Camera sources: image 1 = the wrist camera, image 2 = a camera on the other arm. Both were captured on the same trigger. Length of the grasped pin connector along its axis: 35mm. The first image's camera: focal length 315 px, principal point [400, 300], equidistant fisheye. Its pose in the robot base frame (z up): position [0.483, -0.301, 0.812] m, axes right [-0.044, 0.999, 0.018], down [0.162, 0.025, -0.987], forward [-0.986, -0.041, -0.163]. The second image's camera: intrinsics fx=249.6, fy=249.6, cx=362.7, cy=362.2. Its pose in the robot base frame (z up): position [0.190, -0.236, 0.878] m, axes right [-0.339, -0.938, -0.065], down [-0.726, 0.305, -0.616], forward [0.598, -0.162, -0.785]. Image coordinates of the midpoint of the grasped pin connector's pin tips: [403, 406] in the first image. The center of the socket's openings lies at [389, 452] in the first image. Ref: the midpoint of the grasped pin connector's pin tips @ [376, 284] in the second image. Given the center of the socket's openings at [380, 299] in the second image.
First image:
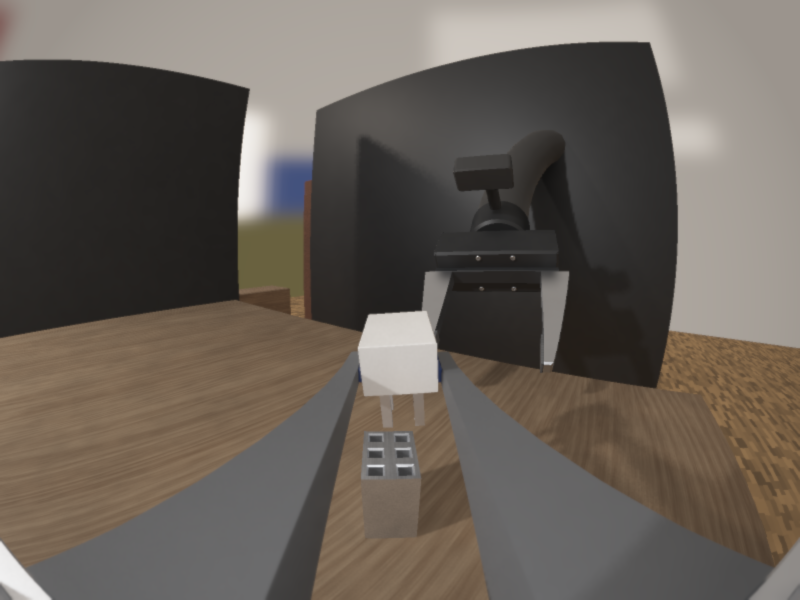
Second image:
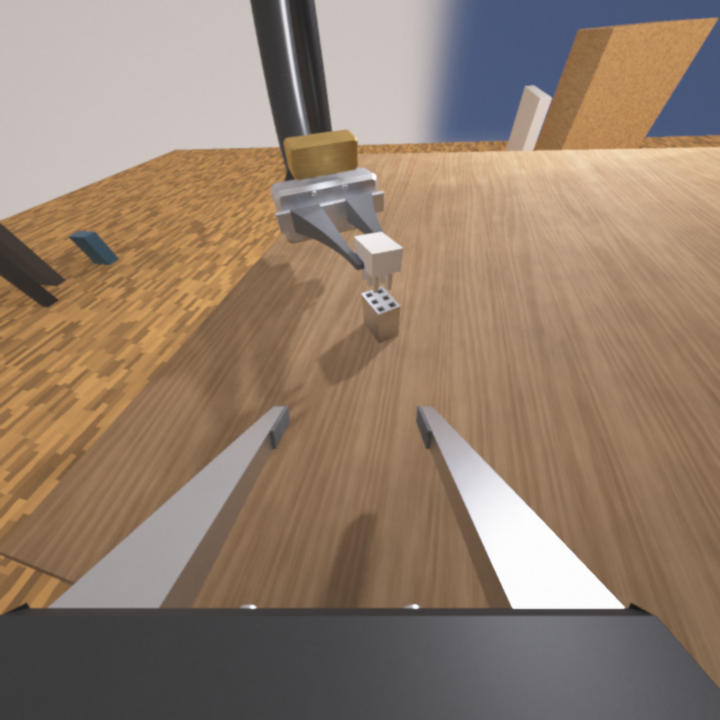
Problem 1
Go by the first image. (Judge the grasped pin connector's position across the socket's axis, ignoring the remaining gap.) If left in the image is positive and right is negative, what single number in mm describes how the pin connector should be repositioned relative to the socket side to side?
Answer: +6 mm
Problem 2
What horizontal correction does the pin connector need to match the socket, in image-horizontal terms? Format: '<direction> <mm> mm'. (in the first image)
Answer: left 6 mm
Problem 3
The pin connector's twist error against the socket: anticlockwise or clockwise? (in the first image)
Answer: The twist error is clockwise.
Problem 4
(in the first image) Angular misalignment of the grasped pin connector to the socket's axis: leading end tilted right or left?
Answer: right
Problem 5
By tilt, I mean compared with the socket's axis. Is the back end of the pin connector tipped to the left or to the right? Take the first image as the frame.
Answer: left
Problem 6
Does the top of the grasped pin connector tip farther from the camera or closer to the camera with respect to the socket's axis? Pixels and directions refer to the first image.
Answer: closer
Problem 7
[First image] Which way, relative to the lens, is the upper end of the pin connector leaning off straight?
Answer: Toward the lens
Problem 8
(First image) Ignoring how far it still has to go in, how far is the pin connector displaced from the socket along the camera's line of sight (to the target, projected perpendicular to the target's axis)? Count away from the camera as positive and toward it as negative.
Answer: +4 mm
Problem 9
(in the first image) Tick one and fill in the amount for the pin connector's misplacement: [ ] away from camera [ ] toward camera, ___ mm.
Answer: Away from camera, 4 mm
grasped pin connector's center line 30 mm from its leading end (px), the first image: [398, 339]
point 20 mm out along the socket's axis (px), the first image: [389, 414]
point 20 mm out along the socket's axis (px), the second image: [380, 281]
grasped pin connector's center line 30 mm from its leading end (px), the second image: [377, 249]
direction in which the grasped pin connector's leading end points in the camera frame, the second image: [0.01, 0.70, 0.72]
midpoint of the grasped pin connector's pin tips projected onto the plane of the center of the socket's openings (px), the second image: [376, 303]
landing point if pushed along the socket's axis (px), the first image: [402, 448]
